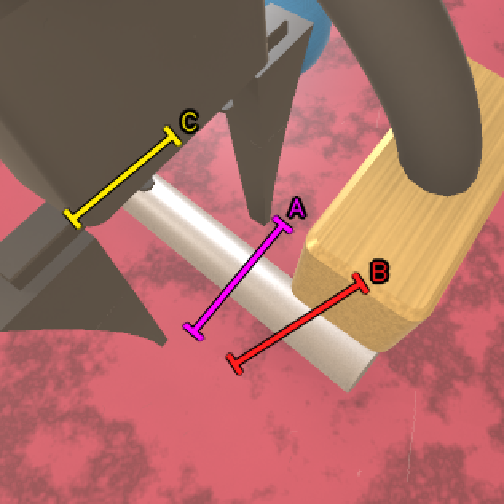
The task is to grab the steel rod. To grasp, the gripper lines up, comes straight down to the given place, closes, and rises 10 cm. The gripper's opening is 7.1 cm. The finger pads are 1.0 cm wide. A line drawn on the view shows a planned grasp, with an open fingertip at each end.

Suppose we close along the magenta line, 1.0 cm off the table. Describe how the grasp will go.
It's held firmly, and lifts cleanly.
